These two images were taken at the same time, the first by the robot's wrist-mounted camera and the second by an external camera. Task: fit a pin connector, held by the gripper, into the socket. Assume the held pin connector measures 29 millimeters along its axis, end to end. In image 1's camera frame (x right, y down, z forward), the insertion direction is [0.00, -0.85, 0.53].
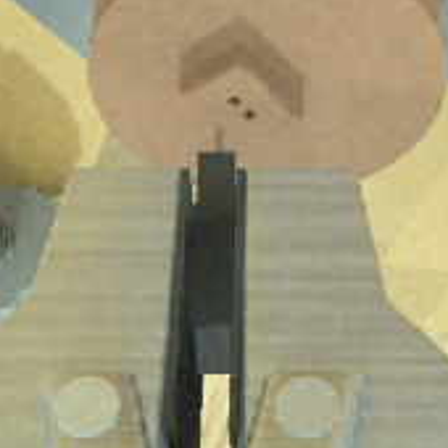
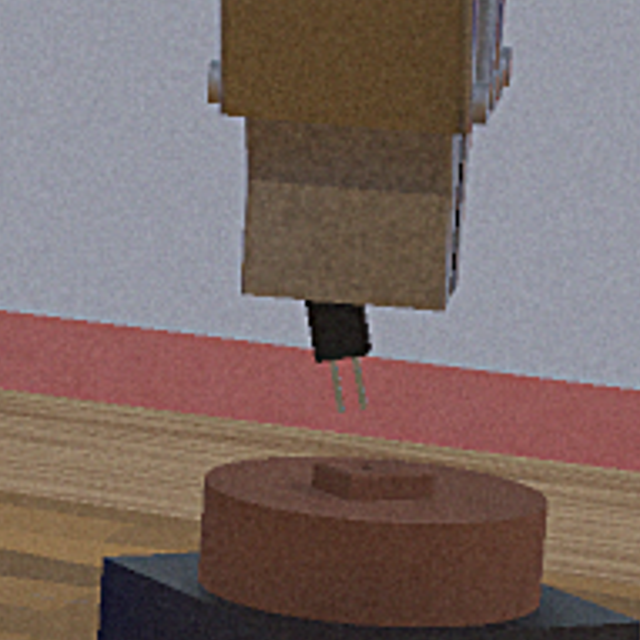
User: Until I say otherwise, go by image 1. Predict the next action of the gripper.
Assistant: Swing the pin connector's rear end 13.7° farther from the camera, pivoting on its leading end. Twist it 36.0° counterclockwise, as seen from its rear end. Move the pin connector 2.2 mm right and 2.6 mm farther from the camera. Then guide it straight in.
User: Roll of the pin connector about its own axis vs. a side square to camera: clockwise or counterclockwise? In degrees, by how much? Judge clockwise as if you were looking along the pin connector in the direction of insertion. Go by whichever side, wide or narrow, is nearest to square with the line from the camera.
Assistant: Can't tell exactly from this view: probably between 14.0° clockwise and 15.0° counterclockwise. A closer look or another angle would help.
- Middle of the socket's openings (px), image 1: (241, 108)
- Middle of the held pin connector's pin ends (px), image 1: (219, 138)
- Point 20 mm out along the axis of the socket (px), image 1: (237, 265)
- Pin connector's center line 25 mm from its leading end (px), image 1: (214, 315)
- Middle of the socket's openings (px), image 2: (374, 466)
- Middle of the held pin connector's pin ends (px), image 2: (352, 410)
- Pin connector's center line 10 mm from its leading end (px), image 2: (338, 322)
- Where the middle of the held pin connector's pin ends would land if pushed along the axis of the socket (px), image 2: (348, 467)
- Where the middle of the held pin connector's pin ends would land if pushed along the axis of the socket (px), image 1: (222, 90)
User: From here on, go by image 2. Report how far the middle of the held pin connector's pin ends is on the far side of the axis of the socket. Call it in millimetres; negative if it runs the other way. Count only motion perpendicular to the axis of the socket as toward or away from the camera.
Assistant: -1.8
